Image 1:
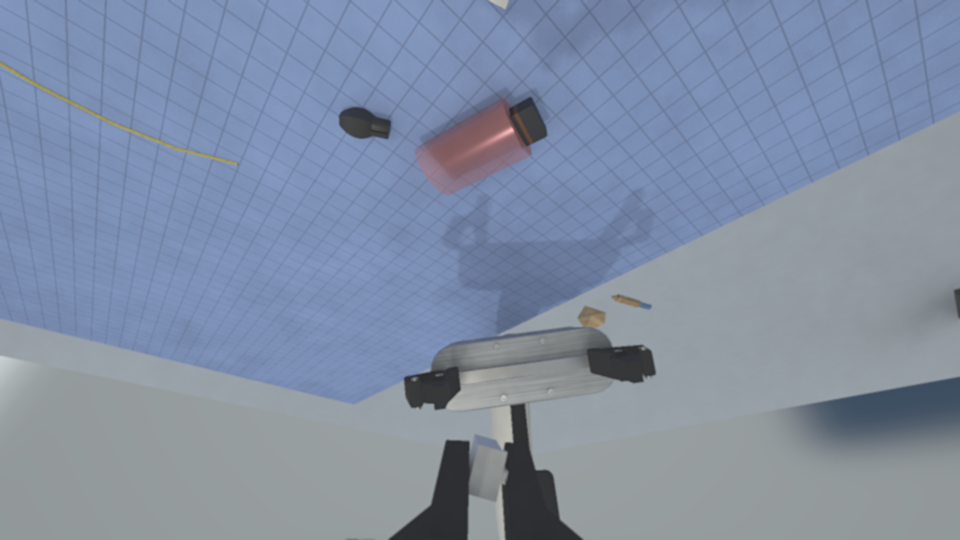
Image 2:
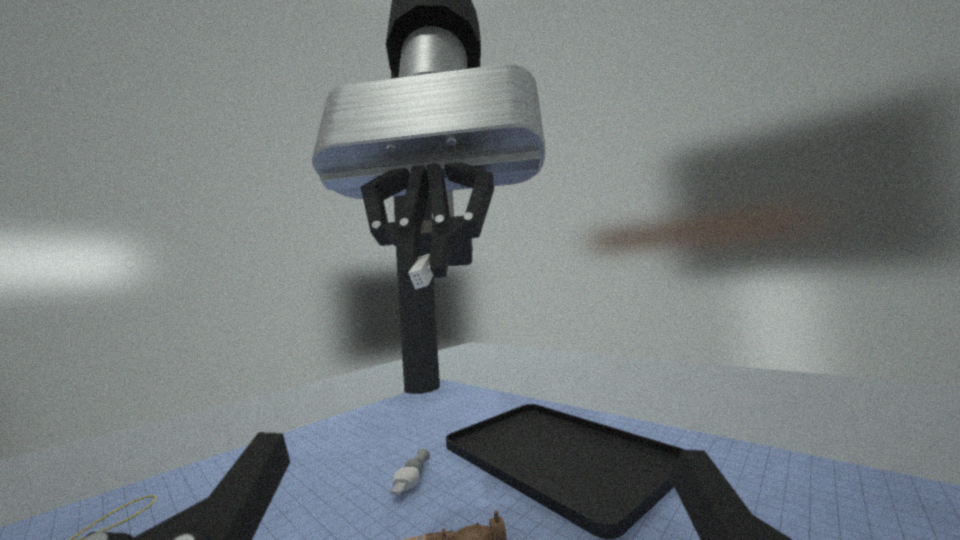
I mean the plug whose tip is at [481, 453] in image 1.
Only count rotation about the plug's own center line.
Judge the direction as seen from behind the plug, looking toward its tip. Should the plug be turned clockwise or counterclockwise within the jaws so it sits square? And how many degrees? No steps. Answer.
counterclockwise, 12 degrees

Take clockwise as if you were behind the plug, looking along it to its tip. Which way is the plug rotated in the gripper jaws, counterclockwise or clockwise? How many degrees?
clockwise, 12 degrees

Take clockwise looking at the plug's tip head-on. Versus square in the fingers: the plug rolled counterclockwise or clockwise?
counterclockwise
